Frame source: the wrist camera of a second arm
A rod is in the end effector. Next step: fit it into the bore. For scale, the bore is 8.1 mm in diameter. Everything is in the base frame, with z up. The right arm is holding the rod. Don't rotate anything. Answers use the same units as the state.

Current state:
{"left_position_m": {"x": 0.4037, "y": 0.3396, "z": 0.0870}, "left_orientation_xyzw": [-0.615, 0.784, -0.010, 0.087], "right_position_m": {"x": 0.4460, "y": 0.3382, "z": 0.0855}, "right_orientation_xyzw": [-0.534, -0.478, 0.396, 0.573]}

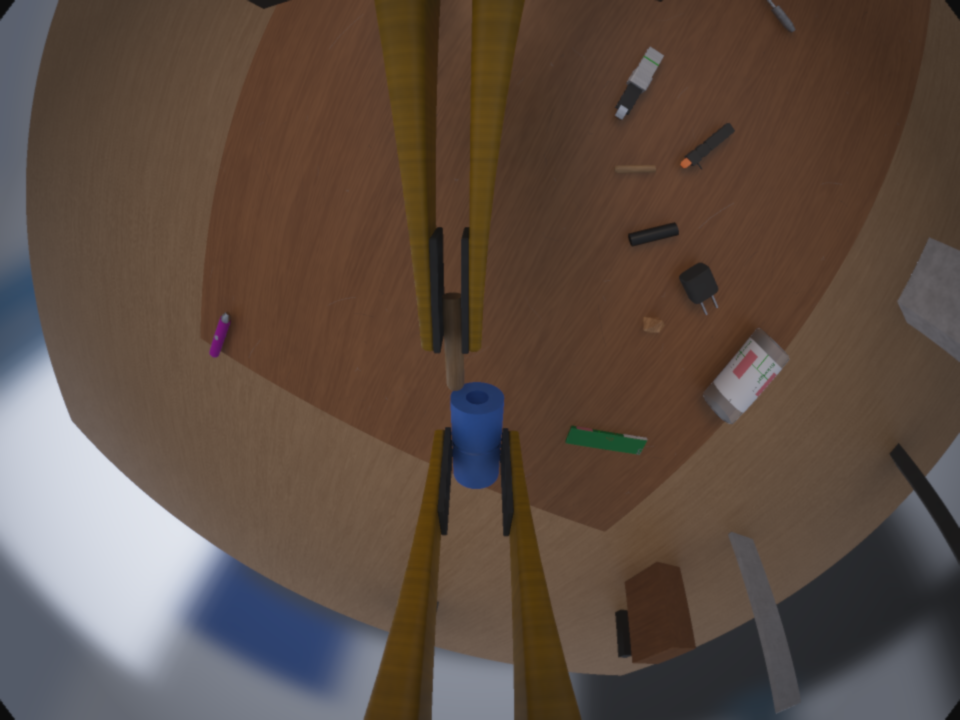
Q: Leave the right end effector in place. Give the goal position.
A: {"x": 0.4460, "y": 0.3382, "z": 0.0855}
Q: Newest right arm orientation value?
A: [-0.534, -0.478, 0.396, 0.573]
